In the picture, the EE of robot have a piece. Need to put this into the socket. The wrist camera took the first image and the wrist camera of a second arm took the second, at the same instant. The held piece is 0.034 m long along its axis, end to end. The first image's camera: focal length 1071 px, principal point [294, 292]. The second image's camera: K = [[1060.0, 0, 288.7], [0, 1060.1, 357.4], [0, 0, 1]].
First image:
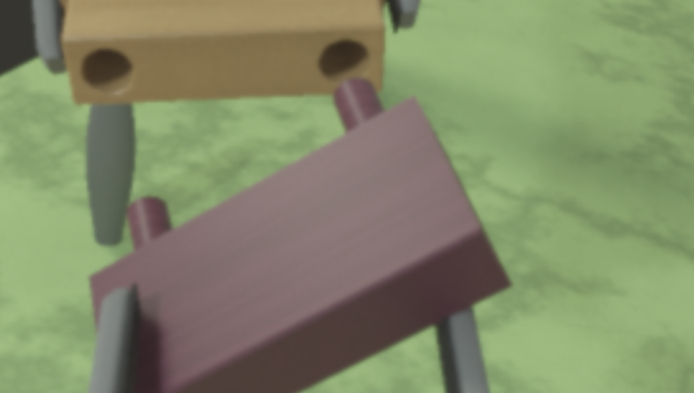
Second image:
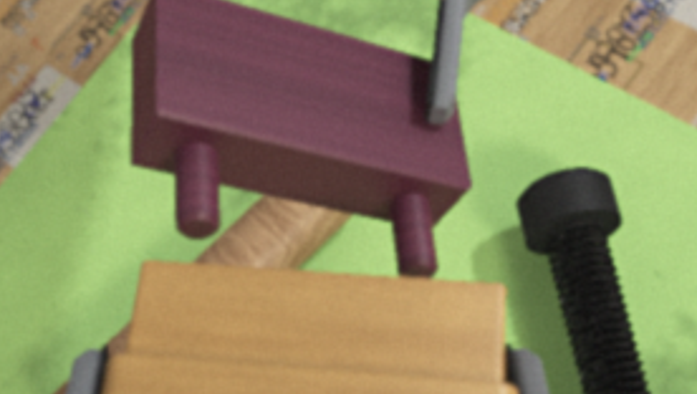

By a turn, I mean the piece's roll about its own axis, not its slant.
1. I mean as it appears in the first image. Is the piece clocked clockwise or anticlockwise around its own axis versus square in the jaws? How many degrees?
anticlockwise, 27°
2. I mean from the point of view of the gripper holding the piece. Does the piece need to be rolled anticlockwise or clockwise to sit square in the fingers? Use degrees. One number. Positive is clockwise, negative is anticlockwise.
+27
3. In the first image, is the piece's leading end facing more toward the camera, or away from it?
away
